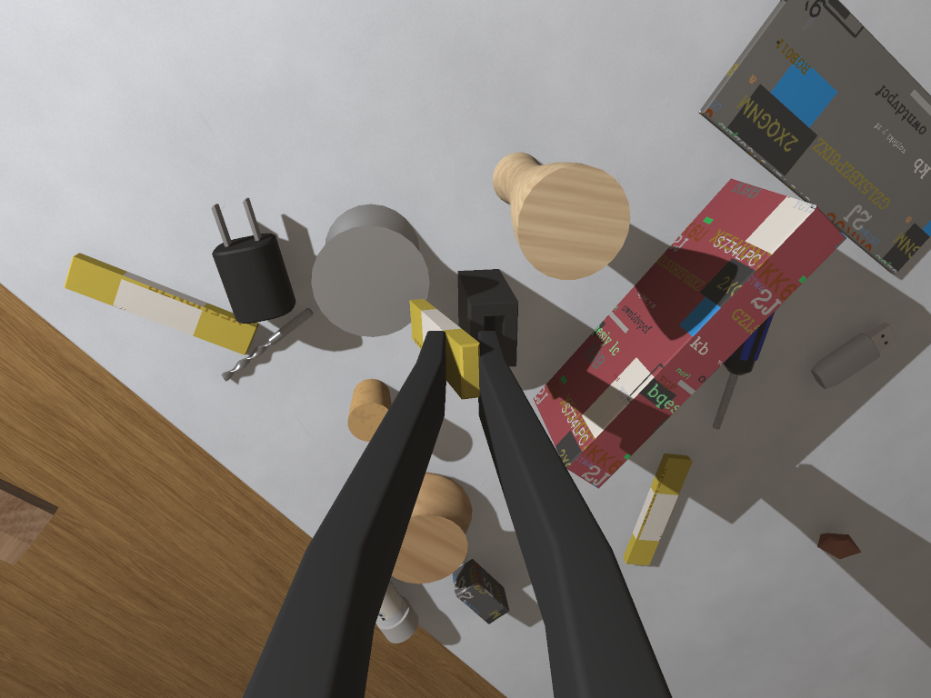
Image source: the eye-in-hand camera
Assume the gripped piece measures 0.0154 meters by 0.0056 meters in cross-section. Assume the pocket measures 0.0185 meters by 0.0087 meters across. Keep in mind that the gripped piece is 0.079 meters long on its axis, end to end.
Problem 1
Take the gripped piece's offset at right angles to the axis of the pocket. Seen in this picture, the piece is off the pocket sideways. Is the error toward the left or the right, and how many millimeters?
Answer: Toward the left, 27.6 mm
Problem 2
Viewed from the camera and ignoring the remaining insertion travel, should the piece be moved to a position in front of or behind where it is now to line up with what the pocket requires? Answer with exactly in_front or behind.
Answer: behind
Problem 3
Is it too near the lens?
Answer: Yes
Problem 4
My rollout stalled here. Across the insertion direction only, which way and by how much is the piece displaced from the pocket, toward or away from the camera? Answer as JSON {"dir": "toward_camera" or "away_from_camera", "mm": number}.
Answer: {"dir": "toward_camera", "mm": 19.2}
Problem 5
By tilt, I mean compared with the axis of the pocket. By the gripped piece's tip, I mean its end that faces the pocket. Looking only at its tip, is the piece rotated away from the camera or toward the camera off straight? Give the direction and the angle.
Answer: Away from the camera, 9°
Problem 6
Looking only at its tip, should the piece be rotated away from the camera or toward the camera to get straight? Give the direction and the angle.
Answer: Toward the camera, 9°
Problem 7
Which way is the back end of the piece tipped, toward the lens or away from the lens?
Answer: Toward the lens
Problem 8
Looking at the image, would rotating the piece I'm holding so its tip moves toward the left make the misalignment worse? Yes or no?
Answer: Yes
